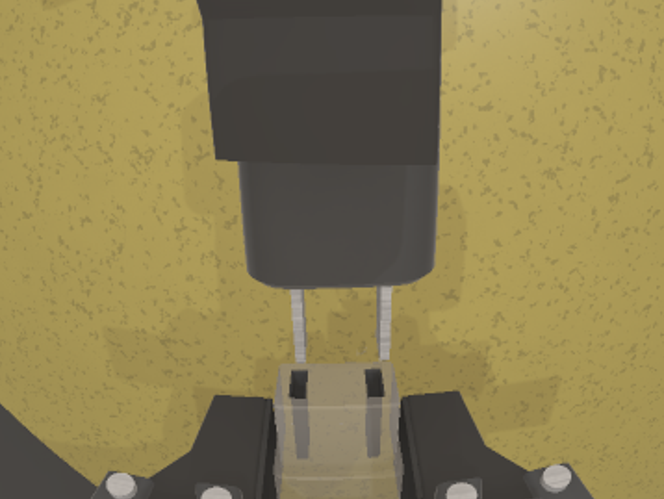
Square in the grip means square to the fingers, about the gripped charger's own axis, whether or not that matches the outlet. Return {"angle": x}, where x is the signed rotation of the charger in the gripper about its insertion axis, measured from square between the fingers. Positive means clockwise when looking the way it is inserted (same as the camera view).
{"angle": -8}
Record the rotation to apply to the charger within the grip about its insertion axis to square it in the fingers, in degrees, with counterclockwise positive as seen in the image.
-8°
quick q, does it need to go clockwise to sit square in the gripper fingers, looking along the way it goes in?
yes
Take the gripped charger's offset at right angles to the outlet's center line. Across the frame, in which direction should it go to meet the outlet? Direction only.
left
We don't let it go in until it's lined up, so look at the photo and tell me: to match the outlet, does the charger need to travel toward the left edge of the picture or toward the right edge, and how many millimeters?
Toward the left edge, 1.0 mm
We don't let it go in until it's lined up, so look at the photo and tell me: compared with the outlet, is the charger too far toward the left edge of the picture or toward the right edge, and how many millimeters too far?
Toward the right edge, 1.0 mm
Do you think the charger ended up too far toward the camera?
Yes
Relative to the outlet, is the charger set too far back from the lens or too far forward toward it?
Too far forward toward the lens, 1.5 mm.
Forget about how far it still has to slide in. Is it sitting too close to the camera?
Yes
